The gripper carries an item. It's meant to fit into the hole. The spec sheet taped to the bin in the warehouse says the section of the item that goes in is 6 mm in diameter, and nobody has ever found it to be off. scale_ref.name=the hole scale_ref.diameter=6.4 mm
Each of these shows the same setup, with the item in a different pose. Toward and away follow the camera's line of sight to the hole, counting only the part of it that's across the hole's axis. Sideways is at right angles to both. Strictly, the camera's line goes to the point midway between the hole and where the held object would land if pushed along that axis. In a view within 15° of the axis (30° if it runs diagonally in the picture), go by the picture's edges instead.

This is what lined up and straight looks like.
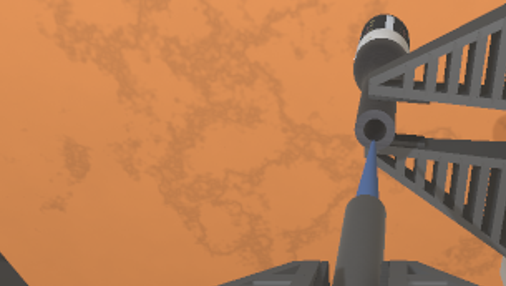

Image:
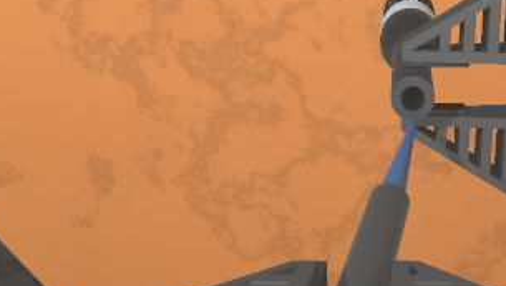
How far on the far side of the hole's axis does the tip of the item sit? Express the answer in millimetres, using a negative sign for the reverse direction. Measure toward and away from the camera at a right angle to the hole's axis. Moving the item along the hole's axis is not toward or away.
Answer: +6
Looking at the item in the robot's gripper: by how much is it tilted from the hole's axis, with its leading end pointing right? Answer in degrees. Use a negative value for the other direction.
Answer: +7
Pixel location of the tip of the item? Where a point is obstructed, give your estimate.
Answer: (414, 120)
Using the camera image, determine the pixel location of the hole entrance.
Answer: (412, 98)

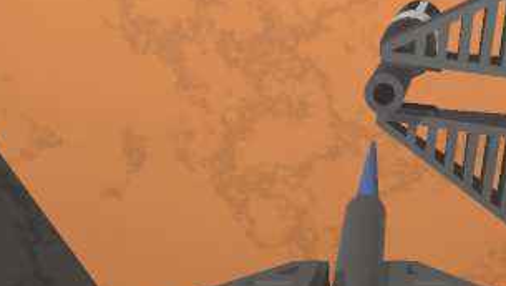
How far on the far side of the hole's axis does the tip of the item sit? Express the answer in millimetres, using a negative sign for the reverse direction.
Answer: +8
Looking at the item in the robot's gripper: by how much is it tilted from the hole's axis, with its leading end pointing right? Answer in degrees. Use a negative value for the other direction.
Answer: -6
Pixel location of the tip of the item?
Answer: (373, 142)
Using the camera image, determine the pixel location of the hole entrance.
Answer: (383, 94)

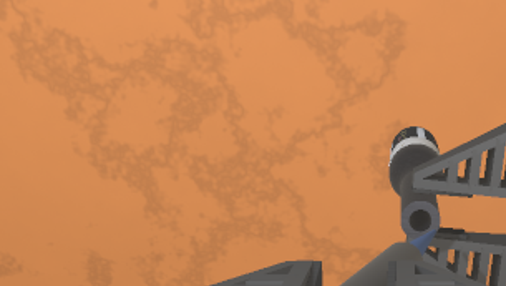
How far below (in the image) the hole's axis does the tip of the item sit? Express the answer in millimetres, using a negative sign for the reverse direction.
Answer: +1
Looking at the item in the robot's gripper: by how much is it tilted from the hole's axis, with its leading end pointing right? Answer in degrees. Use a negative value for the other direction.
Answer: +10
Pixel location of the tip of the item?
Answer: (434, 231)
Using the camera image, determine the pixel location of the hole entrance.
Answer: (420, 220)

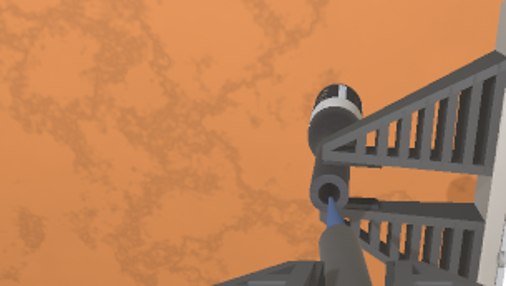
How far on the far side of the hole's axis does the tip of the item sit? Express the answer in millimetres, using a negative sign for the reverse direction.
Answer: -2
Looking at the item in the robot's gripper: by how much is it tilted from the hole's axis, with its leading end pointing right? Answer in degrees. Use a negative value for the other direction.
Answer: -3
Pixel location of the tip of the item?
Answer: (330, 199)
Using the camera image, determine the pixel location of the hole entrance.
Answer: (329, 193)

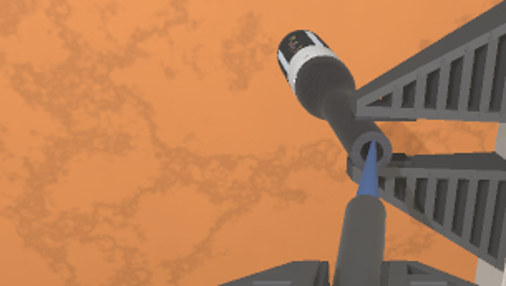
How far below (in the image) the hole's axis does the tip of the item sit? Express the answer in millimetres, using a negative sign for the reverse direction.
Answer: -3
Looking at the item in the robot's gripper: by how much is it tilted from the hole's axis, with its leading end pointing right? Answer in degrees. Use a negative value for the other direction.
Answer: +15
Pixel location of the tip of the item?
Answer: (373, 142)
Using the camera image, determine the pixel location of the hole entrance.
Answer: (371, 152)

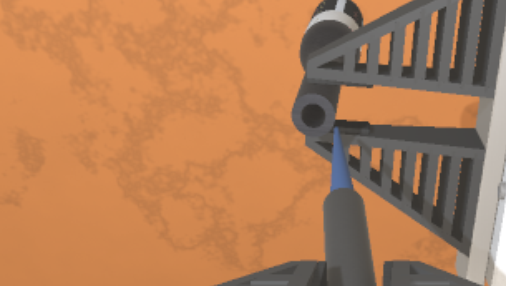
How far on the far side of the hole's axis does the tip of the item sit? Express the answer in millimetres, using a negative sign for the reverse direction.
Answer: +2
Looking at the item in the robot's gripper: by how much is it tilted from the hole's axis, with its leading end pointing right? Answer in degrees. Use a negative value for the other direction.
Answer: -5
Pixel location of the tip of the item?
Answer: (336, 129)
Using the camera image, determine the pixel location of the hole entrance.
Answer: (313, 115)

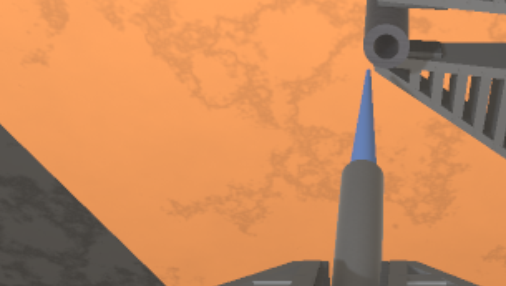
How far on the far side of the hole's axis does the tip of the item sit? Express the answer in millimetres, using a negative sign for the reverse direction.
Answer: +7
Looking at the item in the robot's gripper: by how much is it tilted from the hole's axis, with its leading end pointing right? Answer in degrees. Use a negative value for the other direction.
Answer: 0
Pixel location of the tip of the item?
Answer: (368, 71)
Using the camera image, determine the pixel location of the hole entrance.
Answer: (386, 46)
